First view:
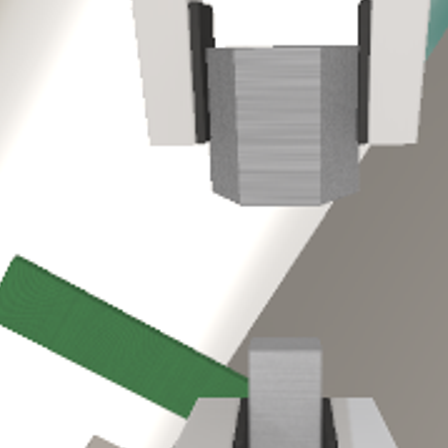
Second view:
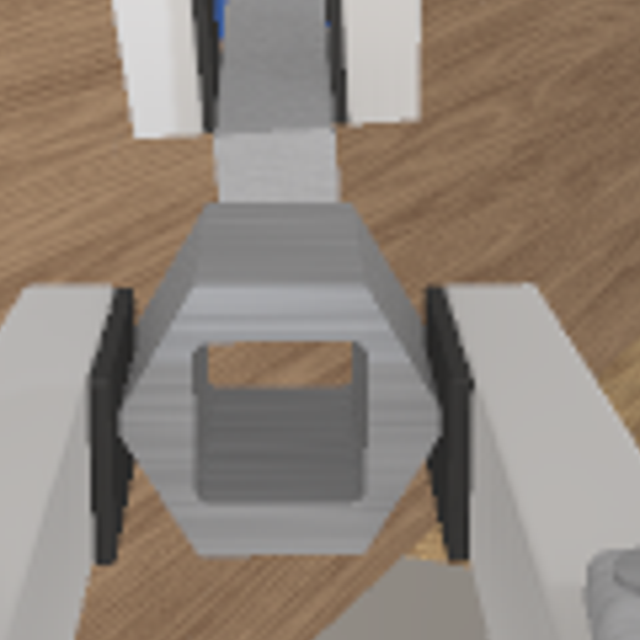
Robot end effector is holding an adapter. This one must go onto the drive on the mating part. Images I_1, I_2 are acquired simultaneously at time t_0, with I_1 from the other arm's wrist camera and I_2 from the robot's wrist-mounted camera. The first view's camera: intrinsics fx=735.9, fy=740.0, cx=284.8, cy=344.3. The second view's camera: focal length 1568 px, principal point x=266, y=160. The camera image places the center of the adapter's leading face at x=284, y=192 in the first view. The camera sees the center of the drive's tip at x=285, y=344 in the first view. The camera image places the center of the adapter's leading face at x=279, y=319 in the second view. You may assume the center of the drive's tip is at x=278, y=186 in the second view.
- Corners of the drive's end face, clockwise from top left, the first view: x=251, y=337, x=319, y=337, x=322, y=351, x=248, y=351
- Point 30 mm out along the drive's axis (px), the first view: x=285, y=171
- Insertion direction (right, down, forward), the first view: [0.00, 0.98, 0.20]
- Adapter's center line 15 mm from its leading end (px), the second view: x=280, y=382
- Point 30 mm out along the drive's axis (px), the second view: x=278, y=338
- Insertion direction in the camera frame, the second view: [0.01, -0.43, 0.90]
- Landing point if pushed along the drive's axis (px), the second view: x=279, y=187
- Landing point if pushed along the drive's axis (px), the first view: x=284, y=343
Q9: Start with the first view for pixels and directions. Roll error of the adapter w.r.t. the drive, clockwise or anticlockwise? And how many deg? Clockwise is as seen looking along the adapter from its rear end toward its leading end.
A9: 3.9 deg clockwise
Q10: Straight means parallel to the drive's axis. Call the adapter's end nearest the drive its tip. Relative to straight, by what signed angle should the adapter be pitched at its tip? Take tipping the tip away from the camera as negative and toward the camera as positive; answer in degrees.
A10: +11.4°
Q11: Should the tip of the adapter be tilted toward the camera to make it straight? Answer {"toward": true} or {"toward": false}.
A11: {"toward": true}
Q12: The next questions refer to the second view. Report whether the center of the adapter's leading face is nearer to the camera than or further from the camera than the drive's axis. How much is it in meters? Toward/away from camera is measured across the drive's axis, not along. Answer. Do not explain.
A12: 0.000 m
